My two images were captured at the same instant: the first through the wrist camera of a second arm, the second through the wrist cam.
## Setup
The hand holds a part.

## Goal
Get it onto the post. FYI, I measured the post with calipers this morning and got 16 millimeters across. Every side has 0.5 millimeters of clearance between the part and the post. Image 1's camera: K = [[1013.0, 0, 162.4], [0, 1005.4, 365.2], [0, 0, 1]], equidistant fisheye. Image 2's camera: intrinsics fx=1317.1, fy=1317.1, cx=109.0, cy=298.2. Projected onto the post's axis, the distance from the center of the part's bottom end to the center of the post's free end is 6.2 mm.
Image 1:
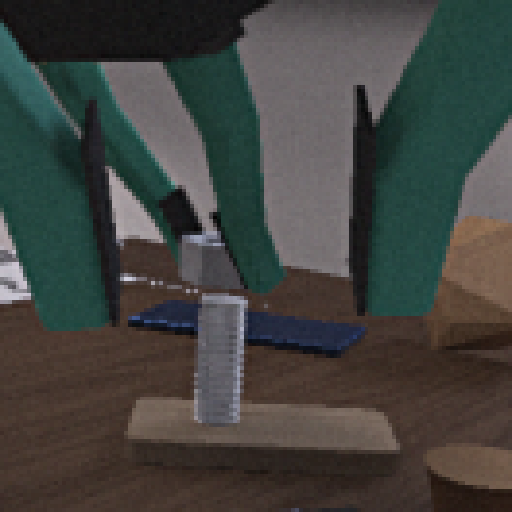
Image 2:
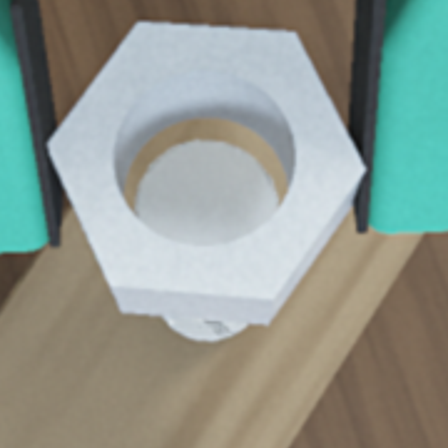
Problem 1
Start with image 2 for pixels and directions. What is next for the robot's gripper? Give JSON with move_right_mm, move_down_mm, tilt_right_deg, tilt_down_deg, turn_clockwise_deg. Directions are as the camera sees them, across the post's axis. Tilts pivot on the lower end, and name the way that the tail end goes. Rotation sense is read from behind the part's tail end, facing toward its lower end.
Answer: {"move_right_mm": -0.1, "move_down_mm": -0.4, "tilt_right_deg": 0, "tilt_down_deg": 0, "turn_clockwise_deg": 0}

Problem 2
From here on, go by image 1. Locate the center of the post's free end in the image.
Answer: [222, 299]

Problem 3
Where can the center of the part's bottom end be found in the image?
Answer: [224, 280]

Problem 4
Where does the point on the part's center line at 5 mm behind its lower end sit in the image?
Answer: [225, 265]

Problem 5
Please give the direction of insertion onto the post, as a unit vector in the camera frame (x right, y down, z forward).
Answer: [-0.04, 0.96, 0.28]

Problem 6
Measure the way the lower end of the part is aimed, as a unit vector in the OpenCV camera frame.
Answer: [-0.04, 0.96, 0.28]

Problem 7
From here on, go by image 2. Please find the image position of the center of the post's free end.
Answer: [205, 207]

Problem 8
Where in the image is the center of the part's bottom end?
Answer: [205, 196]

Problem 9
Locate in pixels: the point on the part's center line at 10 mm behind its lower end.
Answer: [204, 168]

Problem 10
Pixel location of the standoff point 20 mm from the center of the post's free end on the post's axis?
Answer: [203, 152]

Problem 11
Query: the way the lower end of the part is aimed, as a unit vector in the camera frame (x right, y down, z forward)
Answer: [0.08, 0.19, 0.98]

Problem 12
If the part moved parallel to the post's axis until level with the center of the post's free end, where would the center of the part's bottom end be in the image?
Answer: [206, 211]

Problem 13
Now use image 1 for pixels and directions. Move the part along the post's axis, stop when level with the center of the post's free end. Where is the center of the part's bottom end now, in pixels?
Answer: [223, 299]

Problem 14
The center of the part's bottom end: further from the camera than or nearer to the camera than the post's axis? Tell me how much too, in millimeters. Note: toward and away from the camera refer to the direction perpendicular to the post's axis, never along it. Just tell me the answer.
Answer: further, 0.3 mm
